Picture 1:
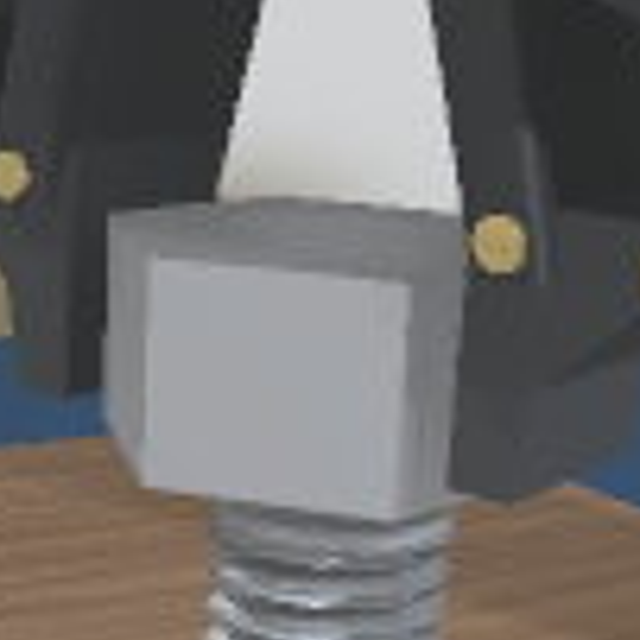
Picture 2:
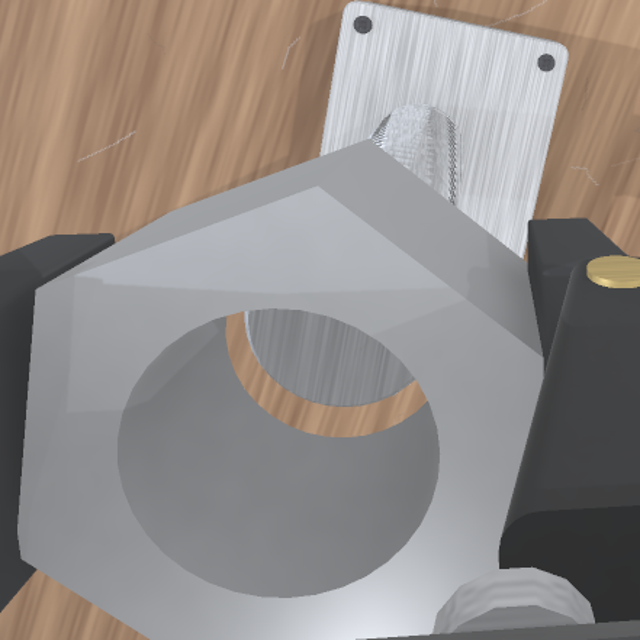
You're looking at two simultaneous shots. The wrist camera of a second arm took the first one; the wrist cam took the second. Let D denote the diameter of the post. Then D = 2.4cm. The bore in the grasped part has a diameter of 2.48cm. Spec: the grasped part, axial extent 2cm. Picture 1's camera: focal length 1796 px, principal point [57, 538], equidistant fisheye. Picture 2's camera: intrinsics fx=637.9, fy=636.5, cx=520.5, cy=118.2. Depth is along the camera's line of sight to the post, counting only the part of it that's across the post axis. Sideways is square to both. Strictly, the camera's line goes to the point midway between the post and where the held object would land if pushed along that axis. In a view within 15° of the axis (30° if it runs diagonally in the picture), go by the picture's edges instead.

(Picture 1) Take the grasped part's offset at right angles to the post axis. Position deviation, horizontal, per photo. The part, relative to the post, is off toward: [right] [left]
Left

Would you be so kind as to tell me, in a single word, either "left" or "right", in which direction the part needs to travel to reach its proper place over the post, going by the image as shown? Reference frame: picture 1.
right

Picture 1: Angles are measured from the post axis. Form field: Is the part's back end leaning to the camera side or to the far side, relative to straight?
The back end leans 2° to the camera side.

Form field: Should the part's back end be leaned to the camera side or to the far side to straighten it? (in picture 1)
The back end should be leaned 2° to the far side.
